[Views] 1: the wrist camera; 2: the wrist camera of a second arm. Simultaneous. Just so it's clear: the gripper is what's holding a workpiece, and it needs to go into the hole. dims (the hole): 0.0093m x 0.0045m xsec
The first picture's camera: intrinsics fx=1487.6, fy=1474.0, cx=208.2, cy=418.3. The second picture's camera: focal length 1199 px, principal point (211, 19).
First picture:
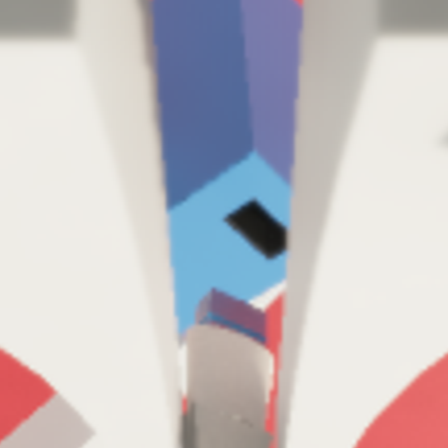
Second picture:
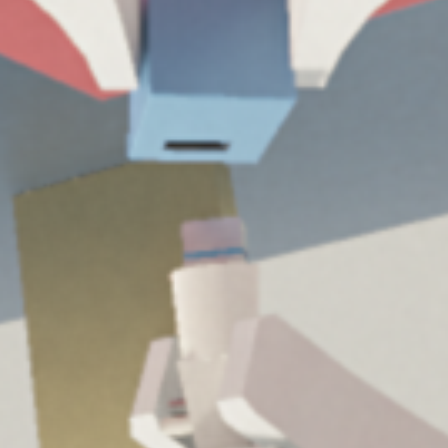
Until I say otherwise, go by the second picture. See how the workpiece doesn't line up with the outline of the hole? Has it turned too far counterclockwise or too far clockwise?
counterclockwise
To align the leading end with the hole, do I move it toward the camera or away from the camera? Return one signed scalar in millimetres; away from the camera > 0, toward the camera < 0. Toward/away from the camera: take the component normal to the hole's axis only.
+4.2
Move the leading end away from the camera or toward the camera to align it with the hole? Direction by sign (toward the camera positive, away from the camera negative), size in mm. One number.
-4.2
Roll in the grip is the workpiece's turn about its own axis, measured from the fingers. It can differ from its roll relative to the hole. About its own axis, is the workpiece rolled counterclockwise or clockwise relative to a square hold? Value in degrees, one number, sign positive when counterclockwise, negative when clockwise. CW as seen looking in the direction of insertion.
-32
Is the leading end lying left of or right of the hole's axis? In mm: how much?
right, 2.3 mm
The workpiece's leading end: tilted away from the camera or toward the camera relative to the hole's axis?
away
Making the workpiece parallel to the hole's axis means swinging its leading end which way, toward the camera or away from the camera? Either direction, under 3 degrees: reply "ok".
toward
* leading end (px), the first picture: (232, 307)
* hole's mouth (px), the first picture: (261, 230)
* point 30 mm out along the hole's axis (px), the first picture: (275, 391)
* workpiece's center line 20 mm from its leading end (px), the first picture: (225, 427)
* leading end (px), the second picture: (213, 223)
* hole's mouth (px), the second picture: (196, 146)
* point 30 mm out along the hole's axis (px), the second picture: (200, 347)
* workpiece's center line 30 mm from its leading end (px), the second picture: (223, 438)
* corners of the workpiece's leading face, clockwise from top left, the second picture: (184, 222), (239, 216), (243, 224), (188, 230)
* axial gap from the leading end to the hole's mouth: 13.2 mm
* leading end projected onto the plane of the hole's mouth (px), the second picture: (211, 137)
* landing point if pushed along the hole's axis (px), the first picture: (228, 240)
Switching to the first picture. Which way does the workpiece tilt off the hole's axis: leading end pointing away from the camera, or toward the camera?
toward
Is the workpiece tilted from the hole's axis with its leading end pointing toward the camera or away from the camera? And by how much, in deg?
toward, 3 degrees
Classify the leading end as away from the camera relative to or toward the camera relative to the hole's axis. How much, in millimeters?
away, 1.3 mm
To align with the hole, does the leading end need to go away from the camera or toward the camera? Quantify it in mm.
toward, 1.3 mm
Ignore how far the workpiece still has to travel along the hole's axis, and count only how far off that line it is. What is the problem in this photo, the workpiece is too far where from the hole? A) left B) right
A
